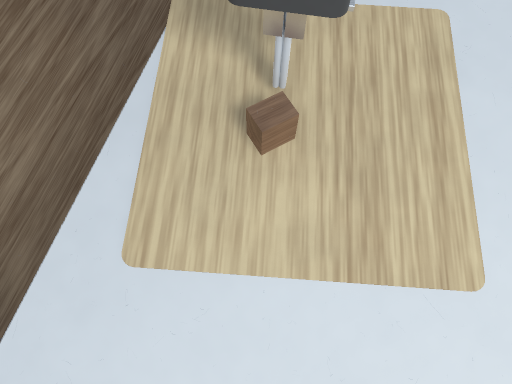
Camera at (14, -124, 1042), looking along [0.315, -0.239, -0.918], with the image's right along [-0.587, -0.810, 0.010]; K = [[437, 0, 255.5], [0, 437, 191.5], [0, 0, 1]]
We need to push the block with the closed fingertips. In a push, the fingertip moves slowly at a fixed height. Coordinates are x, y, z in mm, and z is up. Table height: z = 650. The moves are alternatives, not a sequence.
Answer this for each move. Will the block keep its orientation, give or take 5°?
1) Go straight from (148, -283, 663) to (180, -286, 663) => No
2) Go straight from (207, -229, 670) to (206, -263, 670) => No
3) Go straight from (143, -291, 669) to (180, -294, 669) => No
